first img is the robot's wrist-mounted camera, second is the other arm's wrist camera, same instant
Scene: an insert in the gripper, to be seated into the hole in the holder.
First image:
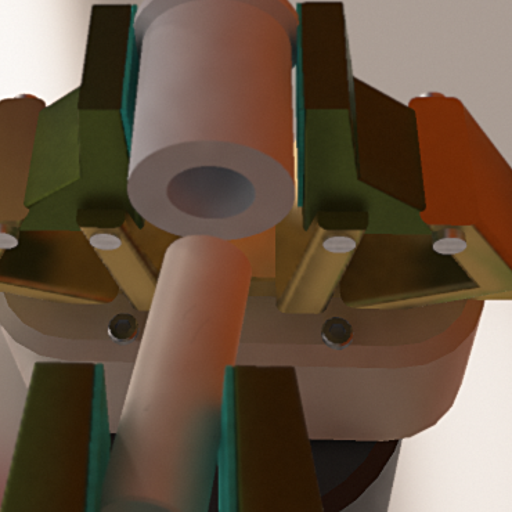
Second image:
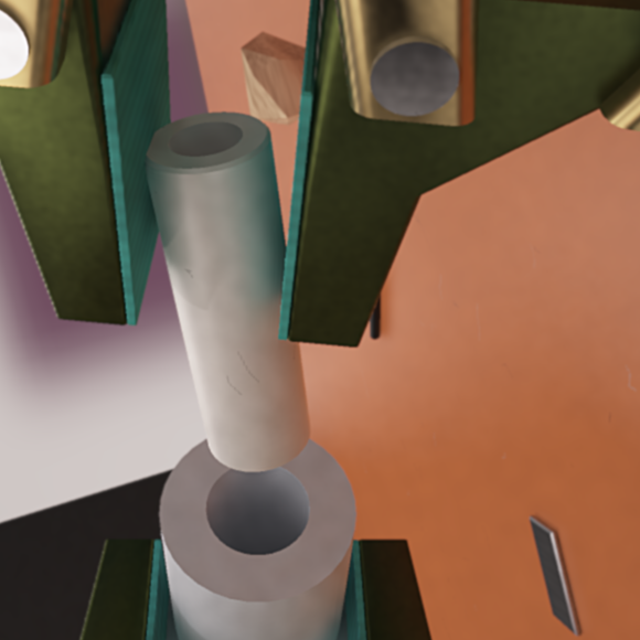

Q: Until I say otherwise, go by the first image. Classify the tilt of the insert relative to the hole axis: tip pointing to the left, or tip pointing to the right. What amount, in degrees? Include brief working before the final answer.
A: Tip at (207, 266)
20 mm back along its center line: (171, 423)
If it were straight, that would be at (201, 443)
The difference has a component of 29.9 px to the left
At about 10.33 px/mm, that's 29.9 / 10.33 = 2.9 mm
Its back end leans asin(2.9 / 20) = 8° that way, so its tip points to the right
Answer: Right, 8 degrees
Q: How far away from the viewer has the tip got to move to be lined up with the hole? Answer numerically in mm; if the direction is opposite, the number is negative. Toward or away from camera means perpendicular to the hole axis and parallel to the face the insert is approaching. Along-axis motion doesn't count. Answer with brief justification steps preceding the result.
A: The first image: tip at (207, 266), hole at (210, 193)
The second image: tip at (259, 432), hole at (257, 506)
Let g be the gap along the axis, d the offset away from the first image's camera, and s the offset to the right in the first image
s ≈ 0.0 mm
In the first image it looks 8.0 mm out along the axis: 0.81 g + 0.59 d = 8.0
In the second image it looks 6.8 mm out along the axis: 0.51 g - 0.86 d - 0.06 s = 6.8
Solving: g = 10.9 mm, d = -1.4 mm
Answer: +1.4
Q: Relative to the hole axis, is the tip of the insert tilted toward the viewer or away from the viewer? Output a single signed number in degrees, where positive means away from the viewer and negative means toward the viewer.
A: +9
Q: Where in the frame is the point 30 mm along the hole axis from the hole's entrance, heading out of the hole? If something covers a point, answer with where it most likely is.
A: (201, 441)
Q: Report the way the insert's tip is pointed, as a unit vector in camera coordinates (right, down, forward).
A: [0.21, -0.57, 0.79]
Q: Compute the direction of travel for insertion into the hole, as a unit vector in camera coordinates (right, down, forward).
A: [0.06, -0.70, 0.71]
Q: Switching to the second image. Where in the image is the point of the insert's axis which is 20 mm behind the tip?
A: (227, 257)
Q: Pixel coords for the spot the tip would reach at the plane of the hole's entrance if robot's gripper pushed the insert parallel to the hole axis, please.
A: (258, 494)
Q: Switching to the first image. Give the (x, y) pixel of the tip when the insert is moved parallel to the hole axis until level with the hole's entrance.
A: (211, 185)
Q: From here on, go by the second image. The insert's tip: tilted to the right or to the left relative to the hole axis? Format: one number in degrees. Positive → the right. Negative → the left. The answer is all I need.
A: +8
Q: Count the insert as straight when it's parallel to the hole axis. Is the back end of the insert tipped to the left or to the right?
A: left
